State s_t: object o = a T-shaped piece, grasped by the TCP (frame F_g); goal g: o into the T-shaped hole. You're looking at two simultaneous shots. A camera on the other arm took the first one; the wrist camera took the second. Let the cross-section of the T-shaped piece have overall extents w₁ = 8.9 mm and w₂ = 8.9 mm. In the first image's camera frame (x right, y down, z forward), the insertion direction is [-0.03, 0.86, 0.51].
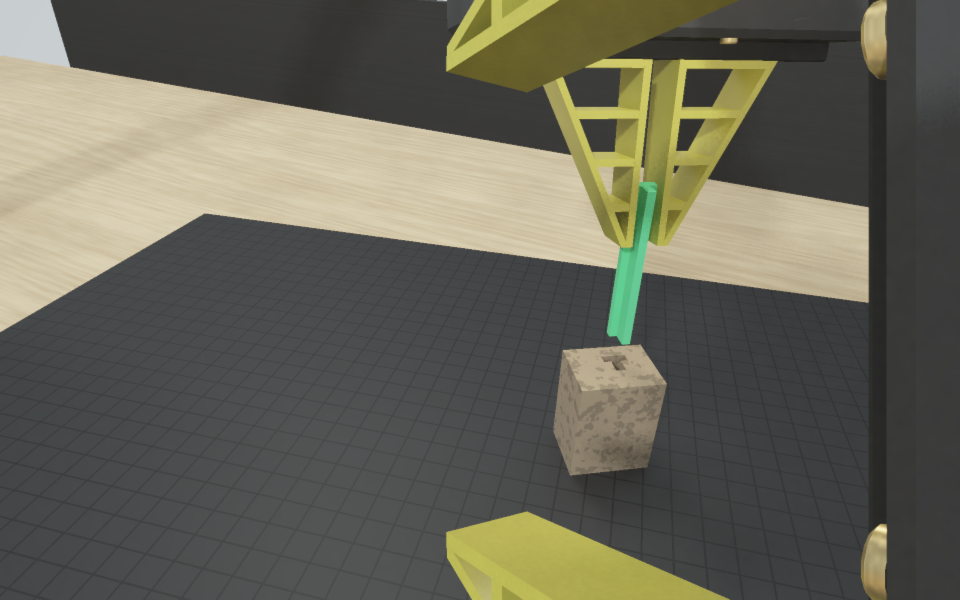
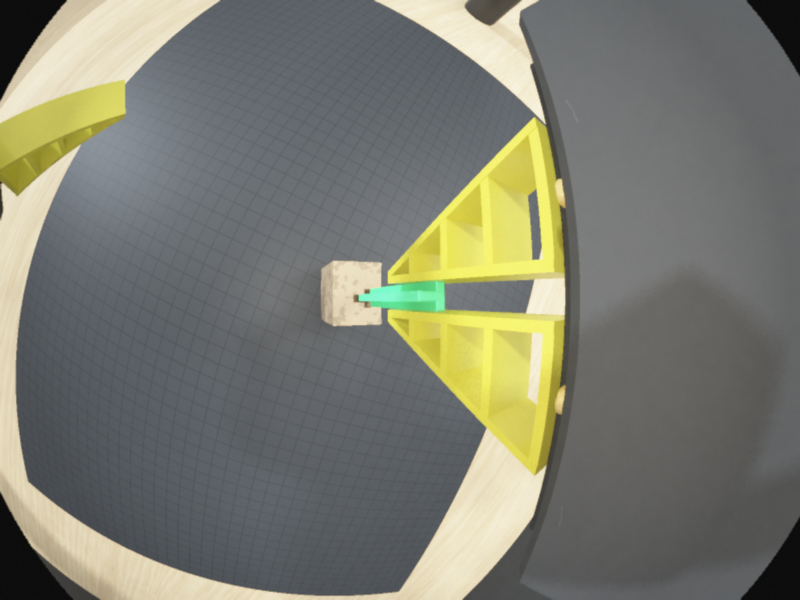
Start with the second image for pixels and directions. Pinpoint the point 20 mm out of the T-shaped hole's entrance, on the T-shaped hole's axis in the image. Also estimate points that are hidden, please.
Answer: (374, 298)
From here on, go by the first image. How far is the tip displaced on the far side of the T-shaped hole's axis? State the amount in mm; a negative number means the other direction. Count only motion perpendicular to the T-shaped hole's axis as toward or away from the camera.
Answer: -1
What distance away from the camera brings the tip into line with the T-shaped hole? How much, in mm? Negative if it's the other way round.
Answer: 1
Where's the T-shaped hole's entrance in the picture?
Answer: (617, 361)
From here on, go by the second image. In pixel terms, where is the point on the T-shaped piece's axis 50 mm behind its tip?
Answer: (414, 296)
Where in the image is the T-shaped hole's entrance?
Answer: (362, 298)
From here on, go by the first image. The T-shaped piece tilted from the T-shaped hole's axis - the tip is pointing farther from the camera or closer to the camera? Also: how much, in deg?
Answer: 0 degrees
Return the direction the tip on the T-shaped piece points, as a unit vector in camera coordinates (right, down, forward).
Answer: [-0.03, 0.86, 0.51]
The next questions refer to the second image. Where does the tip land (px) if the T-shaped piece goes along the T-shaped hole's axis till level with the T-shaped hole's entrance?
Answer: (360, 297)
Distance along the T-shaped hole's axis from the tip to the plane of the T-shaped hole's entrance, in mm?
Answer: 12 mm
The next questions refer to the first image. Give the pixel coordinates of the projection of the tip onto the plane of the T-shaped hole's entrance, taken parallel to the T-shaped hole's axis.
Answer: (617, 363)
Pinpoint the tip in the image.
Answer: (621, 338)
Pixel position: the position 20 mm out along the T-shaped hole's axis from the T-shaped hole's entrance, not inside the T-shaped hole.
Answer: (624, 319)
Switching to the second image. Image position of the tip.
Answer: (367, 297)
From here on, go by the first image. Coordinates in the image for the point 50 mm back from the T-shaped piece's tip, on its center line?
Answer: (641, 218)
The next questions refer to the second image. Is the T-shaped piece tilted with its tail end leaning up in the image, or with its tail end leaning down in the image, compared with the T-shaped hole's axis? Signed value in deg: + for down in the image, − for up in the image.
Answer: 0
